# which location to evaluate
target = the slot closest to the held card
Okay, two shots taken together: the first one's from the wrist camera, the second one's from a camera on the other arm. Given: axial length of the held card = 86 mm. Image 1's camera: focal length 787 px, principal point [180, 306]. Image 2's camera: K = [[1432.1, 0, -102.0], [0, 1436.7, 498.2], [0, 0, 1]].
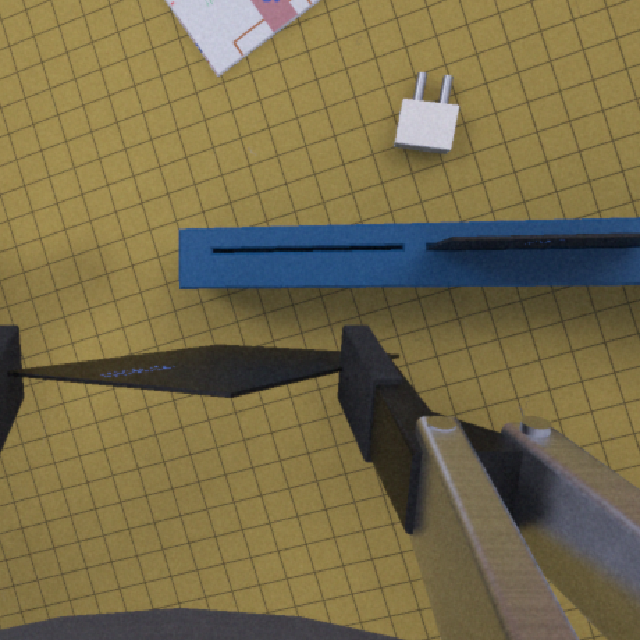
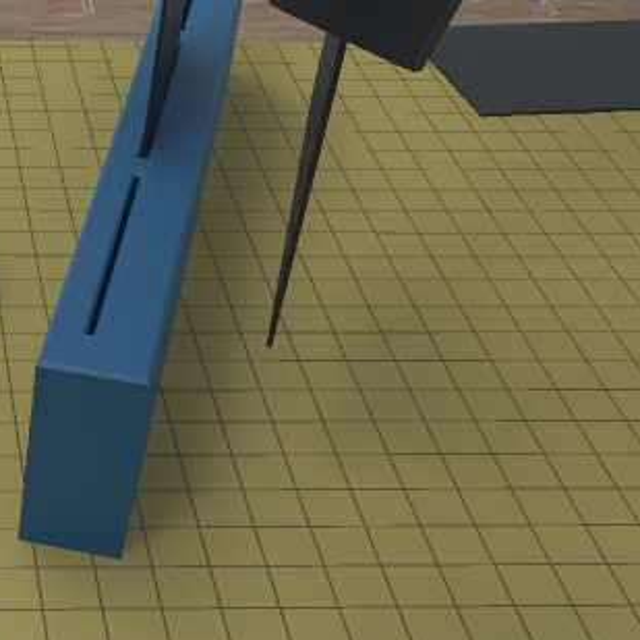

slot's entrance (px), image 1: [305, 249]
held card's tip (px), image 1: [303, 350]
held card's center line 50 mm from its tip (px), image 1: [207, 366]
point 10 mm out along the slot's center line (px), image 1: [303, 248]
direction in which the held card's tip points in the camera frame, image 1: [0.56, -0.02, 0.83]
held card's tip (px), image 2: [292, 213]
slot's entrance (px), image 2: [116, 246]
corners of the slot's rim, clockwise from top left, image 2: [133, 175], [140, 176], [95, 329], [87, 328]
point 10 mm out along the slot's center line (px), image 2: [123, 195]
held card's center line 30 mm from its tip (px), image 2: [323, 84]
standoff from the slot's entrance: 11.4 mm
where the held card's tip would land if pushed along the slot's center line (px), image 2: [279, 272]
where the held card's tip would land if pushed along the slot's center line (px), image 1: [305, 346]
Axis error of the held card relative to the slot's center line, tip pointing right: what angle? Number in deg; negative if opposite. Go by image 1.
22
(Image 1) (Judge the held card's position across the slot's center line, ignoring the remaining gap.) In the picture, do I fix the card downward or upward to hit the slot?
Fix it upward in the picture.
